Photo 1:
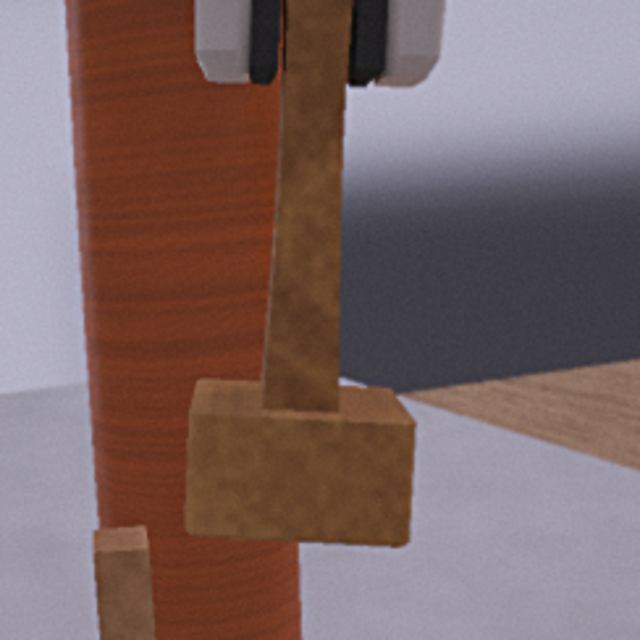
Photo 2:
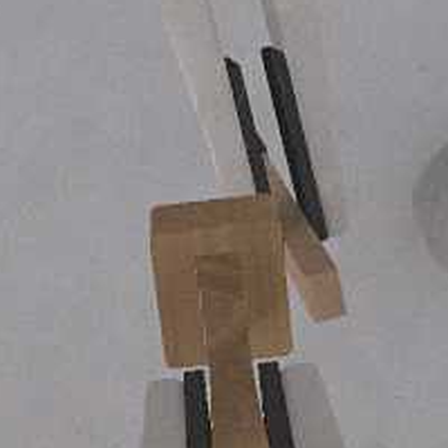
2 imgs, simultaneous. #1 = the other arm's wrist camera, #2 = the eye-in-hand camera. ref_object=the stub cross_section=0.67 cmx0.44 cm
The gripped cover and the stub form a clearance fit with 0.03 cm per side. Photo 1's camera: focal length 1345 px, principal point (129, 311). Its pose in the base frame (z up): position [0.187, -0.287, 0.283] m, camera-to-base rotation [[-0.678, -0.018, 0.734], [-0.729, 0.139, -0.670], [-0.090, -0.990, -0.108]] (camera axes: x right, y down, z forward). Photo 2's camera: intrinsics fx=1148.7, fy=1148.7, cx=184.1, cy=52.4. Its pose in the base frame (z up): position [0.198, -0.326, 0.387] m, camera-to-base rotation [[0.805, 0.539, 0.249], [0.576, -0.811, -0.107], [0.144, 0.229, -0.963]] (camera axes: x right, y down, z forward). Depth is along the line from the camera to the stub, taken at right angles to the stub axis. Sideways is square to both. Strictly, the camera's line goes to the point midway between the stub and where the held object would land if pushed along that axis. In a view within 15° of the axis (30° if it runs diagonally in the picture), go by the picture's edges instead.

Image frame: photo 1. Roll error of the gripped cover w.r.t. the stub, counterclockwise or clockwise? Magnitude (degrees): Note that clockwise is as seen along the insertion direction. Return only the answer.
6 degrees clockwise
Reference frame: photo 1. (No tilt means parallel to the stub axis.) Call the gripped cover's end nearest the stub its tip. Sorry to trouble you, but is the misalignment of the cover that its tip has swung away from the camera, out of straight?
No
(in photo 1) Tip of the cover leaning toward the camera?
Yes
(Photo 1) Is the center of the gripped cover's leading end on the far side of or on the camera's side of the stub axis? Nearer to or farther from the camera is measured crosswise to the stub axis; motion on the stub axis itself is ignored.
camera's side
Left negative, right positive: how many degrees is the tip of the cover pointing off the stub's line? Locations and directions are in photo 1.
-6°
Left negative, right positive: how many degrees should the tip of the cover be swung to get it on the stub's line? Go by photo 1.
6°
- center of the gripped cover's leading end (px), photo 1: (292, 512)
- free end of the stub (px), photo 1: (120, 538)
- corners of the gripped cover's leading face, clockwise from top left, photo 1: (193, 482), (384, 492), (411, 549), (183, 536)
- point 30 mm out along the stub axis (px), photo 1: (92, 169)
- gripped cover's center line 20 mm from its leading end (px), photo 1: (305, 241)
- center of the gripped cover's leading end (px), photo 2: (218, 263)
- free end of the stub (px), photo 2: (326, 296)
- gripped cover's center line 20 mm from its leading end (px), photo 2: (228, 348)
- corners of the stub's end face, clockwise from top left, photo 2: (304, 277), (337, 268), (347, 314), (314, 323)
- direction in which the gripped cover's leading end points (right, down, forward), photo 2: [-0.02, -0.28, 0.96]
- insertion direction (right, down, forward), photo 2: [-0.13, -0.23, 0.97]
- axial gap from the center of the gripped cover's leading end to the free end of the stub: 0.39 cm
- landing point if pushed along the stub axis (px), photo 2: (213, 251)
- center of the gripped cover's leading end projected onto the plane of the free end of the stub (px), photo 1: (295, 563)
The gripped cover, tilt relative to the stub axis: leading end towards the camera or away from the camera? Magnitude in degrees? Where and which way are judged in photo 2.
0 degrees
